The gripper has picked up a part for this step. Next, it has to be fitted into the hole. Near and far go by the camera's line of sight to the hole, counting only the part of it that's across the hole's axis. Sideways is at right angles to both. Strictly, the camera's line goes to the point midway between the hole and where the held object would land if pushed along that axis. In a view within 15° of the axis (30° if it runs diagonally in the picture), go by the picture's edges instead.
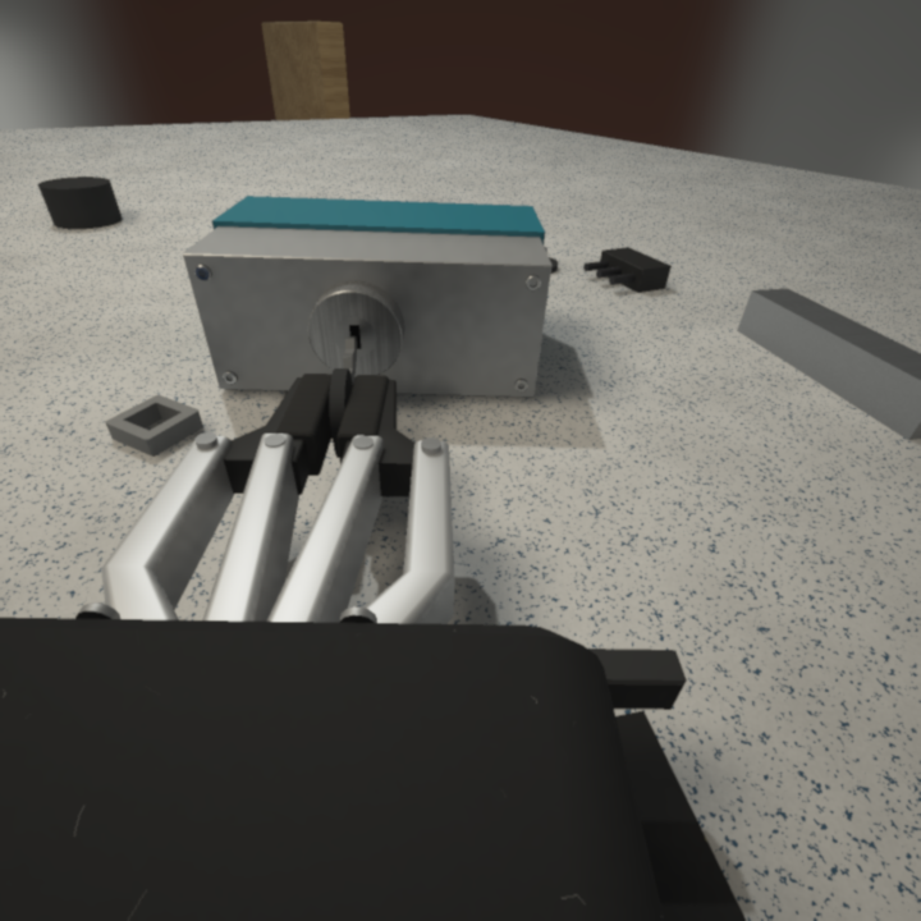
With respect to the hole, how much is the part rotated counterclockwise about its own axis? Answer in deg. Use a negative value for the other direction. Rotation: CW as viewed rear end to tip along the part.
0
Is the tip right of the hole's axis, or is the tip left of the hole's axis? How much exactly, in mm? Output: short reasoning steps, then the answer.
Tip at (352, 340), hole at (355, 337)
Gap along the axis ≈ 4.2 mm
Pushed straight in, it lands at (354, 334)
Its miss has a component of 1.9 px left
Scale that way ≈ 3.18 px/mm
Offset = 1.9 / 3.18 = 0.6 mm
=> Left, 0.6 mm
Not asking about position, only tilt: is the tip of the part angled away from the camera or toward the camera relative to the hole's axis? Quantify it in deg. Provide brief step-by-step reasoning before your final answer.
Tip at (352, 340)
30 mm back along its center line: (345, 399)
If it were straight, that would be at (335, 387)
The difference has a component of 8.5 px away from the camera
At about 3.05 px/mm, that's 8.5 / 3.05 = 2.8 mm
Its rear end leans asin(2.8 / 30) = 5° that way, so its tip points toward the camera
=> Toward, 5 deg
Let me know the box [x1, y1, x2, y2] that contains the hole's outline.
[348, 324, 361, 349]
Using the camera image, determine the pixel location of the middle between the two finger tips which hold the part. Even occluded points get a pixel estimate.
(347, 393)
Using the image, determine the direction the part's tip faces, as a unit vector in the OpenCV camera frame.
[-0.08, -0.71, 0.70]
